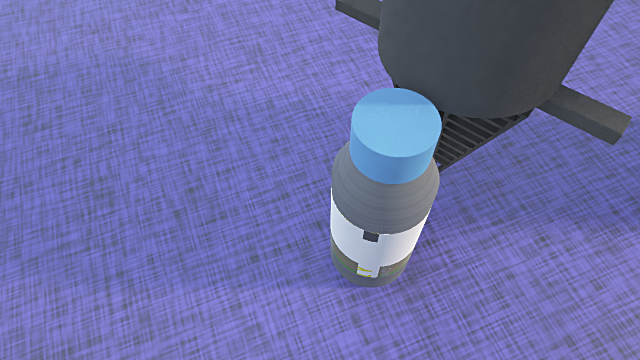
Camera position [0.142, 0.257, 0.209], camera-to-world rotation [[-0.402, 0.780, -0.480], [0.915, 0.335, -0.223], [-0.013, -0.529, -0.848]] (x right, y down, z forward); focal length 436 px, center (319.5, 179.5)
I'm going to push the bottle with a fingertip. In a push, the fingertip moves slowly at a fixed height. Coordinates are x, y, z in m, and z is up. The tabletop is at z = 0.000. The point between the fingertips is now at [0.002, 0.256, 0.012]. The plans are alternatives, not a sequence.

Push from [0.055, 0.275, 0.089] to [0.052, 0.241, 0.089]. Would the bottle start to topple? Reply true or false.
true

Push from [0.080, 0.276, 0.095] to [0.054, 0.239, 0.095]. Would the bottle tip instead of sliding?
Yes.
